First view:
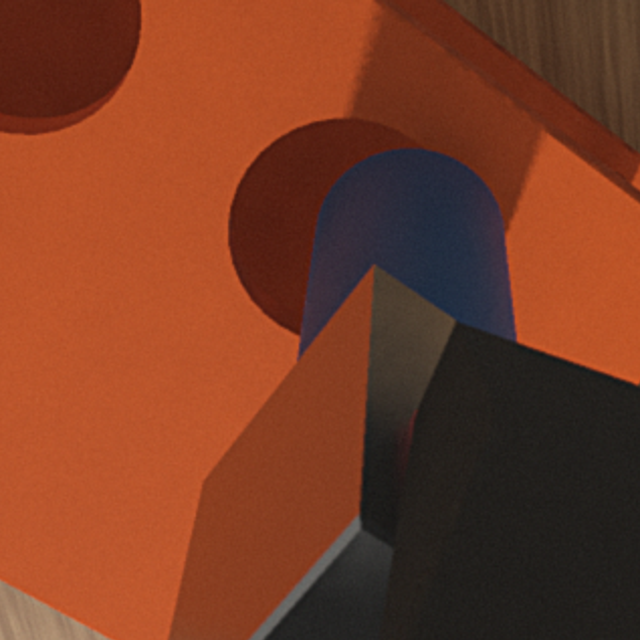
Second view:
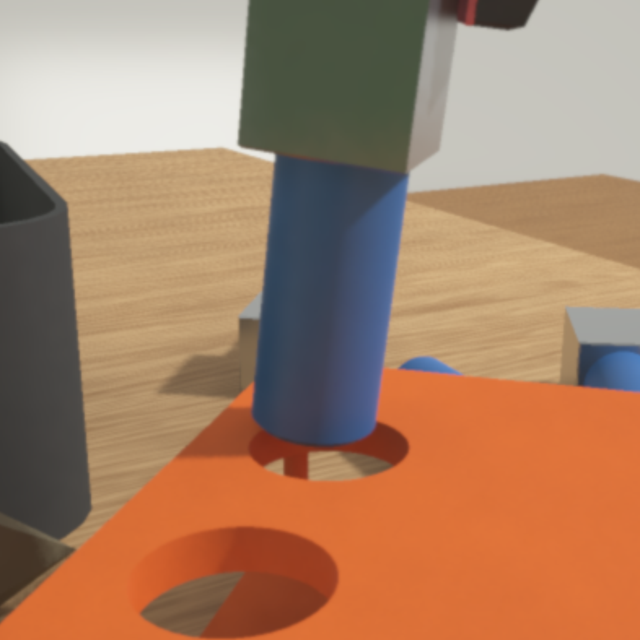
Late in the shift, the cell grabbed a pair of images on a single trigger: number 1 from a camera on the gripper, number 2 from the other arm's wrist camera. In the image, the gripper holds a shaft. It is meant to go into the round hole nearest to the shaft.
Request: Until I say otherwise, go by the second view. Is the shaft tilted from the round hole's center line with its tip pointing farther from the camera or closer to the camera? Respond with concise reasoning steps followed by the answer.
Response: If it were straight, the shaft would be seen about 67° from end-on
It's seen about 65° from end-on
Its back end leans 67 - 65 = 2° closer to the camera, so its tip points farther from the camera
Answer: farther
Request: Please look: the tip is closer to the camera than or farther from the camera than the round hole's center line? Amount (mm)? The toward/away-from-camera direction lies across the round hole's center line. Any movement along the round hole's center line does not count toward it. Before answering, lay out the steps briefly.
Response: The second view: tip at [313, 422], round hole at [329, 445]
The first view: tip at [410, 235], round hole at [345, 236]
Let g be the gap along the axis, d the offset away from the second view's camera, and s the offset to the right in the second view
s ≈ -2.6 mm
In the second view it looks 3.8 mm out along the axis: 0.91 g + 0.41 d = 3.8
In the first view it looks 7.1 mm across the axis (right is positive): 0.92 d - 0.38 s = 7.1
Solving: g = 1.2 mm, d = 6.6 mm
Answer: farther, 6.6 mm
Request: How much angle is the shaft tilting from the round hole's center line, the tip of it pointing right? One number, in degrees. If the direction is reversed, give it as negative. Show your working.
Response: Tip at [313, 422]
50 mm back along its center line: [347, 121]
If it were straight, that would be at [311, 117]
The difference has a component of 36.0 px right
At about 6.65 px/mm, that's 36.0 / 6.65 = 5.4 mm
Its back end leans asin(5.4 / 50) = 6° that way, so its tip points left
Answer: -6
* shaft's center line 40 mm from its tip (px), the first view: [407, 419]
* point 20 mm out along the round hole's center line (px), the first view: [350, 300]
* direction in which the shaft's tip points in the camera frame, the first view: [0.00, -0.57, 0.82]
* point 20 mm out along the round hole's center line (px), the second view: [329, 326]
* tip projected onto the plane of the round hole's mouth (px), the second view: [313, 429]
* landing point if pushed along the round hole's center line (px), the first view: [409, 232]
